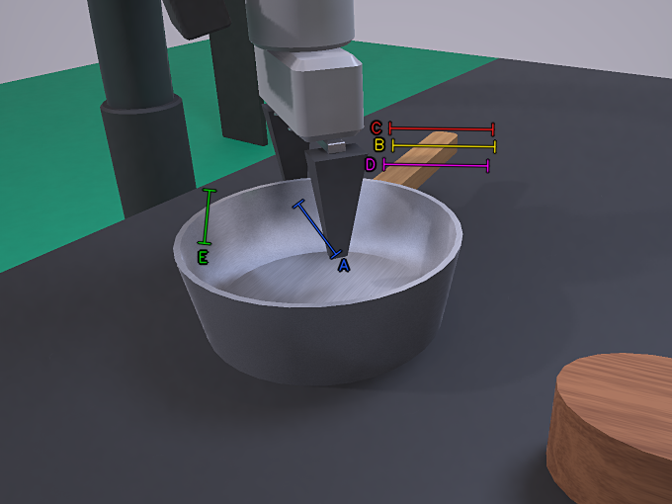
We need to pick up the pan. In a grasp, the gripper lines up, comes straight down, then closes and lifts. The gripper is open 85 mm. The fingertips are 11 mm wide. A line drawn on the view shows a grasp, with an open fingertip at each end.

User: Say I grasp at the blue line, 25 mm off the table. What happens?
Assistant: It swings in the fingers, since they grip too far from its center of mass.
